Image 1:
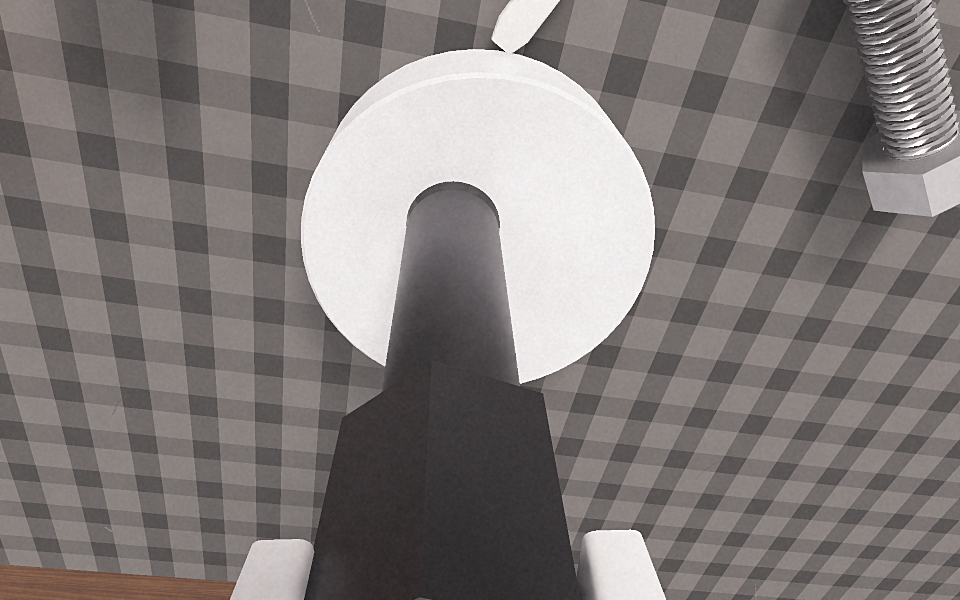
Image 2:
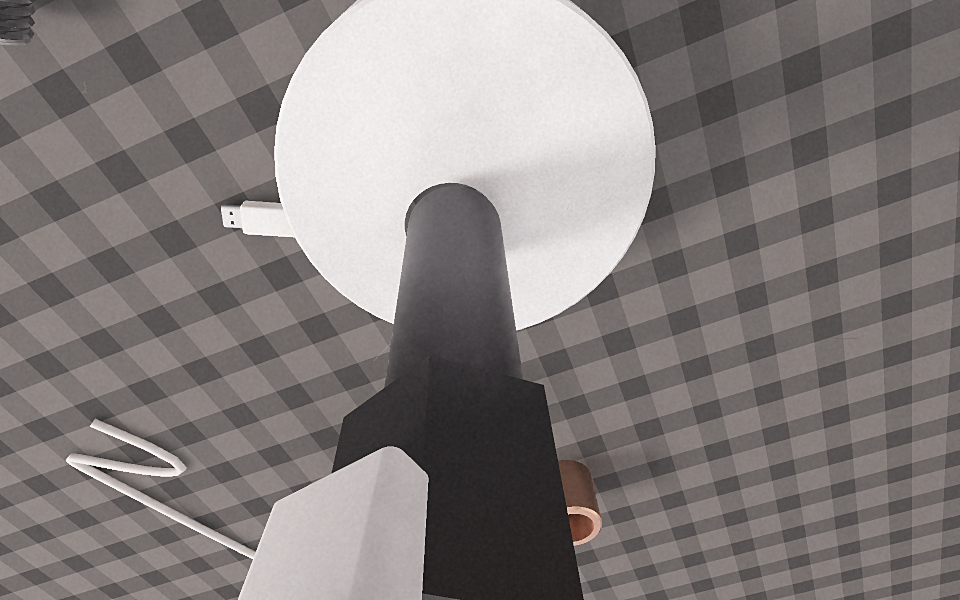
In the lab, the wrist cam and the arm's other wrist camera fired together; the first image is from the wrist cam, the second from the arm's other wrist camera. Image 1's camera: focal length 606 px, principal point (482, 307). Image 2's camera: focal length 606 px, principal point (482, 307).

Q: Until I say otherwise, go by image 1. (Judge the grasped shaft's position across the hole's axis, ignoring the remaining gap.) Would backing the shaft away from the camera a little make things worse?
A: Yes
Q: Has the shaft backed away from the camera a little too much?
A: Yes
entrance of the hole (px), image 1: (453, 225)
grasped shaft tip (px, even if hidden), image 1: (452, 230)
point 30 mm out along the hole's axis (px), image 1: (452, 276)
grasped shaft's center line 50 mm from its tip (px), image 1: (452, 326)
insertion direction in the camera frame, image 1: [-0.04, -0.55, 0.83]
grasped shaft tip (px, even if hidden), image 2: (454, 227)
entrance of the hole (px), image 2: (451, 227)
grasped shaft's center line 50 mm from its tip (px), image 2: (454, 322)
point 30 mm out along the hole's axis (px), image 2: (450, 278)
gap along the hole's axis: 1 mm
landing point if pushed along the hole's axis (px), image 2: (454, 225)
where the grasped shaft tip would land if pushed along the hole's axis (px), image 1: (452, 229)
